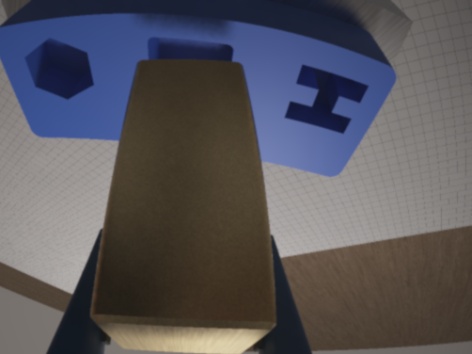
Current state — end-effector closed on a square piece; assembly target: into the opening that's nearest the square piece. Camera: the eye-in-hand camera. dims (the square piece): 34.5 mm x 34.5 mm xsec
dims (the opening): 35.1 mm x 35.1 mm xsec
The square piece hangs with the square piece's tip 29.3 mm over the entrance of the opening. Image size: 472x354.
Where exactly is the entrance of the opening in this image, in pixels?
[188, 73]
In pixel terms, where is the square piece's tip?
[189, 98]
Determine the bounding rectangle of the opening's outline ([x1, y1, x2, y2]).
[147, 36, 234, 109]
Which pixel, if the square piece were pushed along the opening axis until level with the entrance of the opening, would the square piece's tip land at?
[198, 60]
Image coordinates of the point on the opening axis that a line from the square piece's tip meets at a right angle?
[178, 113]
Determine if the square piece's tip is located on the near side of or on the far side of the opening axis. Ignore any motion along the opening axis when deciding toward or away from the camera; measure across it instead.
Near side
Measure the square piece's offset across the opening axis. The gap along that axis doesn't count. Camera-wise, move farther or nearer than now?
Farther
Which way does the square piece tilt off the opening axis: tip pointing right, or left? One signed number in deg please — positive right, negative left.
-7
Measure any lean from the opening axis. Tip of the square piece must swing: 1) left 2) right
2
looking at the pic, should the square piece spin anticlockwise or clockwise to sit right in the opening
clockwise
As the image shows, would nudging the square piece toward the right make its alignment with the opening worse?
Yes
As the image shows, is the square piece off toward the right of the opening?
Yes
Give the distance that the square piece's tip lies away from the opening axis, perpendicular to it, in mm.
9 mm
